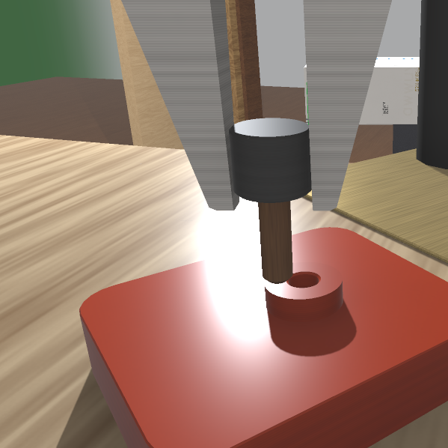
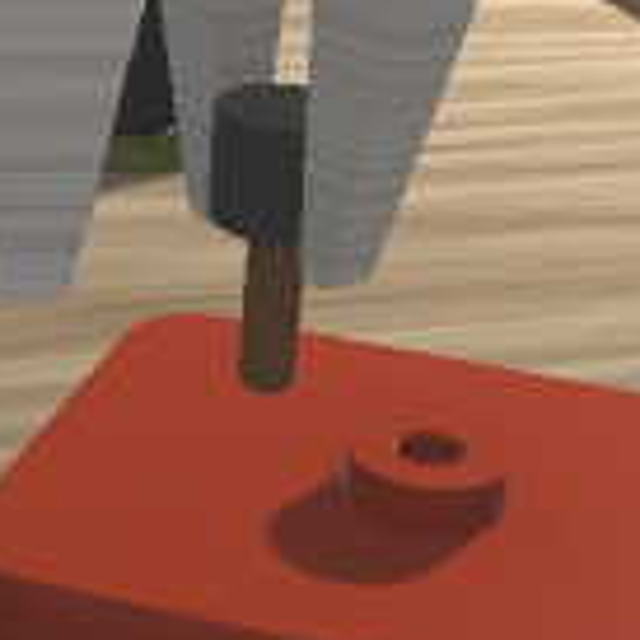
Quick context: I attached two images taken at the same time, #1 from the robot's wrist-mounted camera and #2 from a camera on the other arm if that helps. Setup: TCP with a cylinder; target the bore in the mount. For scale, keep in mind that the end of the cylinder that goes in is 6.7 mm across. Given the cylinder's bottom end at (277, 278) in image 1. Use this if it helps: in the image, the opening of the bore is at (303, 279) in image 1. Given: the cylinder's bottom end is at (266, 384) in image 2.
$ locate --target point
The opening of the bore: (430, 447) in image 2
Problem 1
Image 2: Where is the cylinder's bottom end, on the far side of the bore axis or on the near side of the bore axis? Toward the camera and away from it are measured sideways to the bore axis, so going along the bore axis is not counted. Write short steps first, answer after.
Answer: Image 2: lower end at (266, 384), bore at (430, 447)
Image 1: lower end at (277, 278), bore at (303, 279)
Let g be the gap along the axis, d the offset away from image 2's camera, and s the offset to the right in image 2
s ≈ -20.5 mm
In image 2 it looks 4.8 mm out along the axis: 0.89 g + 0.46 d + 0.02 s = 4.8
In image 1 it looks -5.6 mm across the axis (right is positive): -0.65 d + 0.76 s = -5.6
Solving: g = 13.8 mm, d = -15.4 mm
Answer: Near side
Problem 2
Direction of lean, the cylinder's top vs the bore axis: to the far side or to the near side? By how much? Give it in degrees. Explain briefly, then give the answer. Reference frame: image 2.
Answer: If it were straight, the cylinder would be seen about 64° from end-on
It's seen about 62° from end-on
Its top leans 64 - 62 = 2° to the near side, so its lower end points to the far side
Answer: 2 degrees to the near side
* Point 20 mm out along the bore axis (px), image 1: (300, 211)
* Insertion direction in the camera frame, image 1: [0.00, 0.93, 0.37]
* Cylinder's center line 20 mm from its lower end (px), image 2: (278, 226)
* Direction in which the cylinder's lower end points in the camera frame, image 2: [-0.07, 0.89, 0.44]
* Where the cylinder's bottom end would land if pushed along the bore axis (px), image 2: (257, 488)
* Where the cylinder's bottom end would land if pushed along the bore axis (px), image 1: (281, 331)
